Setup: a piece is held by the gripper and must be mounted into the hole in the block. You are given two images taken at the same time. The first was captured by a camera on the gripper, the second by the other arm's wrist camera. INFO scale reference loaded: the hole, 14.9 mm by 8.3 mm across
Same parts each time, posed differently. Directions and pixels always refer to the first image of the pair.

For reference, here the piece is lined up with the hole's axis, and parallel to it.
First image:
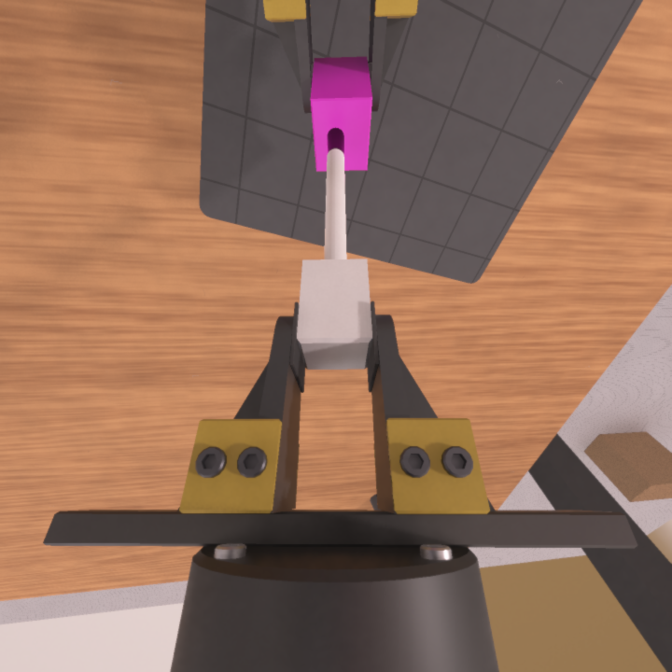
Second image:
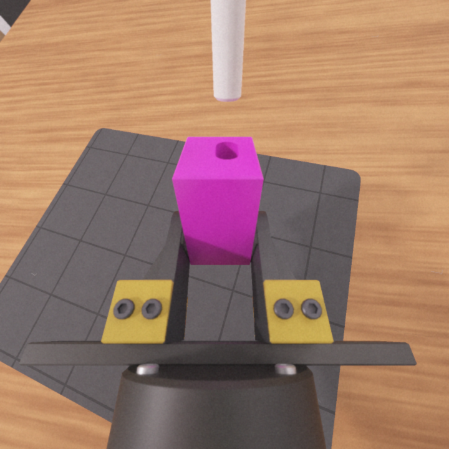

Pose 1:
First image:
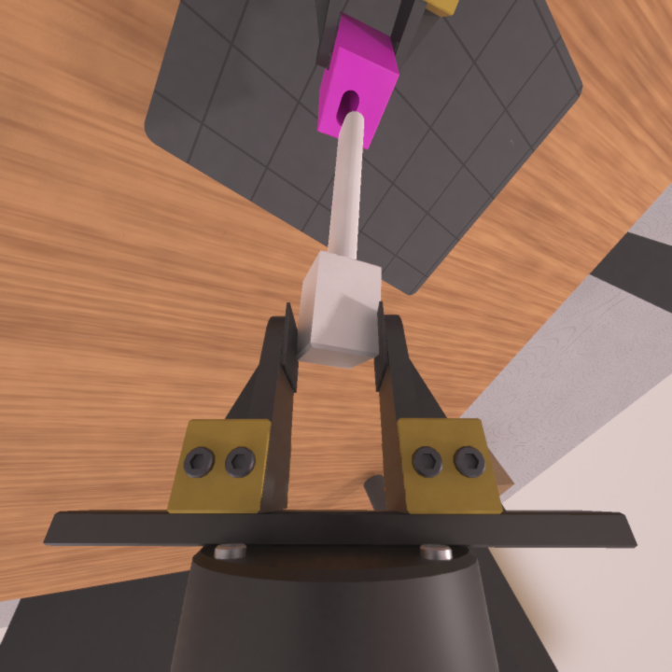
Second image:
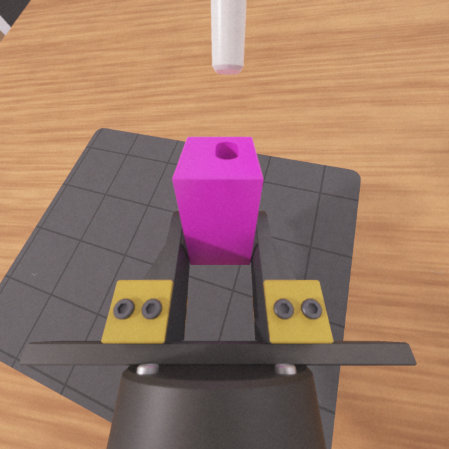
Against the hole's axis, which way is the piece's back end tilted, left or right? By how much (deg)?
5 degrees left

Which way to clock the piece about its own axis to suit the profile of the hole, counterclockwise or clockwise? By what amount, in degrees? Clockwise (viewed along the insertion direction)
2 degrees counterclockwise

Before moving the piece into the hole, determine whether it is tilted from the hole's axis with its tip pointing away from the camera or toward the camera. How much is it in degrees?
10 degrees toward

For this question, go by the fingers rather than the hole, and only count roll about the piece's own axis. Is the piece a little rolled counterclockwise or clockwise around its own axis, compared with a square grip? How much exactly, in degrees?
22 degrees clockwise

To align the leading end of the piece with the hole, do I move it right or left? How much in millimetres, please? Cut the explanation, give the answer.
1.2 mm left
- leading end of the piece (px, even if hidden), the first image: (351, 127)
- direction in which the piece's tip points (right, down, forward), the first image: [0.07, -0.94, 0.32]
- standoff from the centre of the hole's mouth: 22.4 mm

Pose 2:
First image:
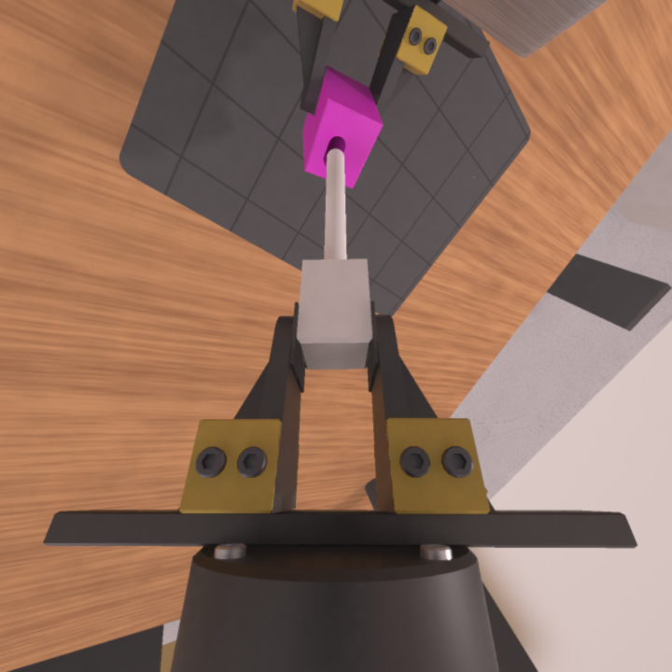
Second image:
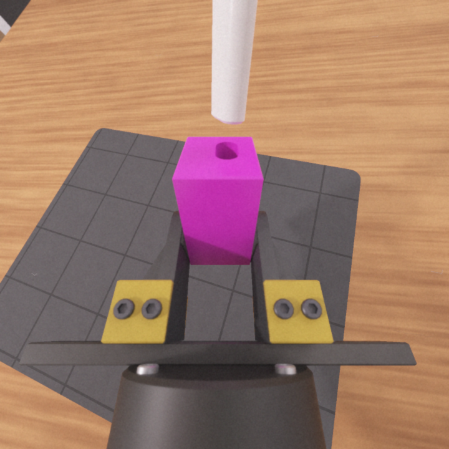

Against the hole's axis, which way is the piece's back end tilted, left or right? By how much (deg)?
5 degrees left

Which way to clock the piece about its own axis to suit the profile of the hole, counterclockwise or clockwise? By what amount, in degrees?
24 degrees clockwise

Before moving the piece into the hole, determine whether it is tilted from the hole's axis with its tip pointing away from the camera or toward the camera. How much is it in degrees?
2 degrees toward

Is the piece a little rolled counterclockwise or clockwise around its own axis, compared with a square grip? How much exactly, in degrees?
0 degrees

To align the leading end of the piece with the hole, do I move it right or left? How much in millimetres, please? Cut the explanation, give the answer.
0.1 mm right
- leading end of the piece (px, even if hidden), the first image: (335, 164)
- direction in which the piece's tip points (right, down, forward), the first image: [0.00, -0.87, 0.49]
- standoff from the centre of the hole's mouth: 10.0 mm

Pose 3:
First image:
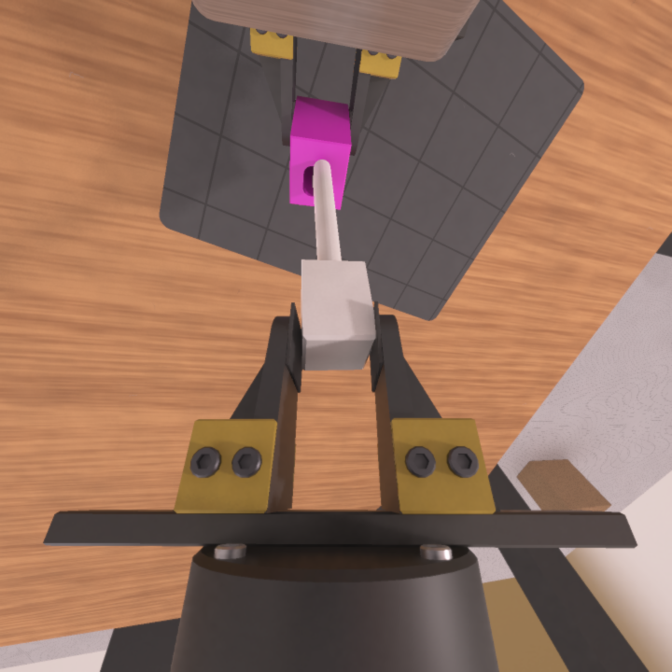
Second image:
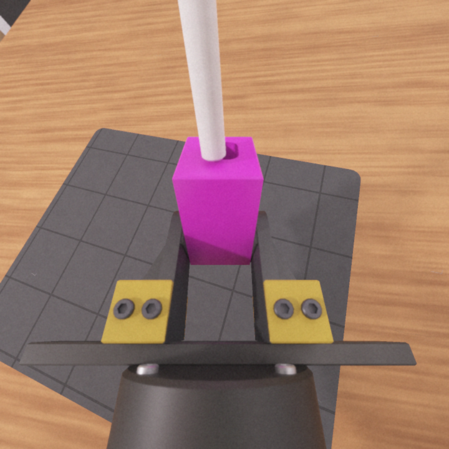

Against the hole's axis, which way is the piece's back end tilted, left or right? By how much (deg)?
4 degrees right

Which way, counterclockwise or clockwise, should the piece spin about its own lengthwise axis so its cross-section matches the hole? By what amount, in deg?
2 degrees clockwise

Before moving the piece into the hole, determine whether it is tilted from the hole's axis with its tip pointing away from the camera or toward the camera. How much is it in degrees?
0 degrees

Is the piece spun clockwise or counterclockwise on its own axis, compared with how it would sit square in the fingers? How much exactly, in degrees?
8 degrees clockwise

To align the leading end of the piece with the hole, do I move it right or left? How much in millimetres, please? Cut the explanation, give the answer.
4.5 mm left
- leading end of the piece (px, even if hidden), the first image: (321, 174)
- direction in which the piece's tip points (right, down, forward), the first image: [-0.07, -0.84, 0.54]
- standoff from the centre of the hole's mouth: 1.2 mm

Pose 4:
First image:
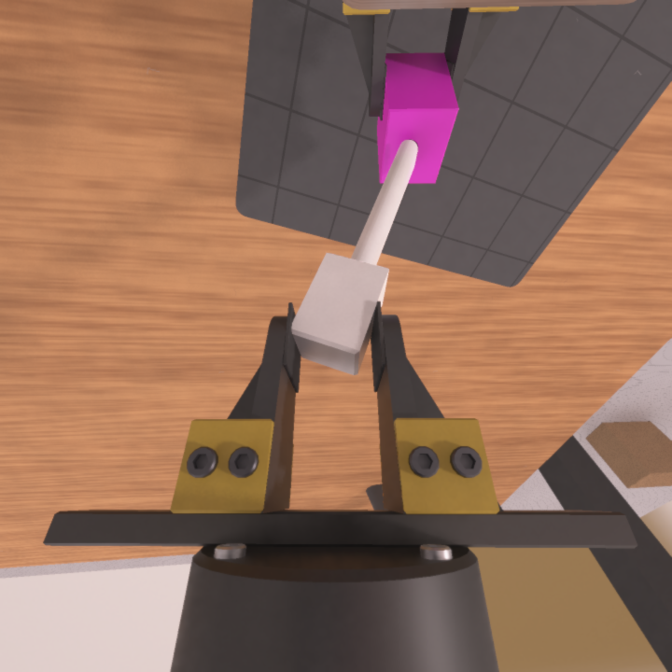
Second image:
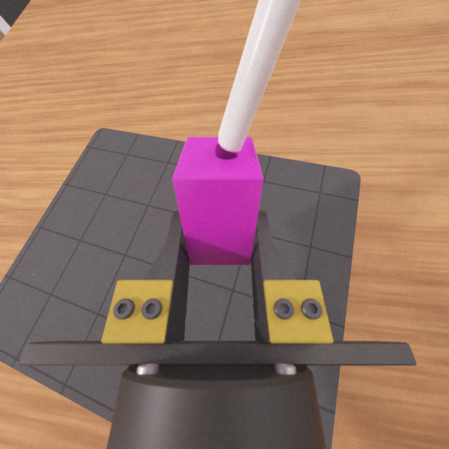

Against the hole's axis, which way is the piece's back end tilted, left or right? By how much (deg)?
18 degrees left

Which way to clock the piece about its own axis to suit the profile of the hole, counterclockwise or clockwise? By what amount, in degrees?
1 degree clockwise

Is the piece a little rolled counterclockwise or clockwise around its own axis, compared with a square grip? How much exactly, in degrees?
1 degree counterclockwise
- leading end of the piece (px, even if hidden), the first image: (407, 156)
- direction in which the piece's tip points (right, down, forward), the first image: [0.35, -0.85, 0.39]
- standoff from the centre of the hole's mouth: 3.5 mm

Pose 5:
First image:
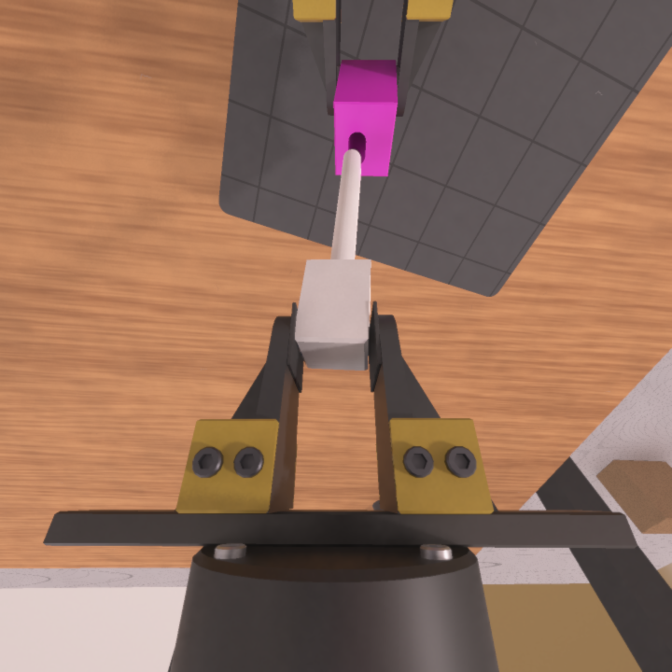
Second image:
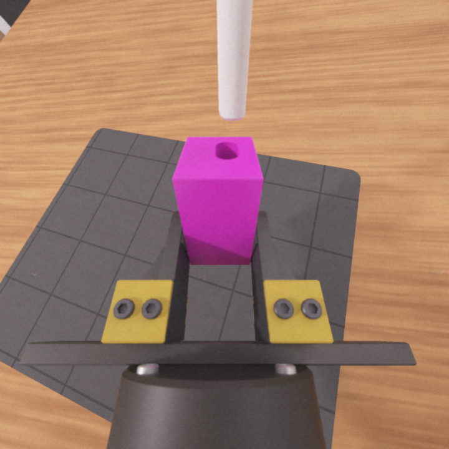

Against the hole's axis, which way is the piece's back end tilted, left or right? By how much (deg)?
0 degrees

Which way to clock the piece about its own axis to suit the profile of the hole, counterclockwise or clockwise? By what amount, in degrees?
4 degrees clockwise

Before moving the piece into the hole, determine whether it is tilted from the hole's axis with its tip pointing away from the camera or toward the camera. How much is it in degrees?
0 degrees

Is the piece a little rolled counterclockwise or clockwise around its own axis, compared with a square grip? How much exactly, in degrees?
4 degrees counterclockwise

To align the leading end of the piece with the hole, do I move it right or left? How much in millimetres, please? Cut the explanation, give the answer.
1.3 mm right
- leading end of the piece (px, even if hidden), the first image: (352, 164)
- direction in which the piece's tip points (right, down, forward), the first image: [0.09, -0.87, 0.49]
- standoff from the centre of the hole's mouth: 11.3 mm
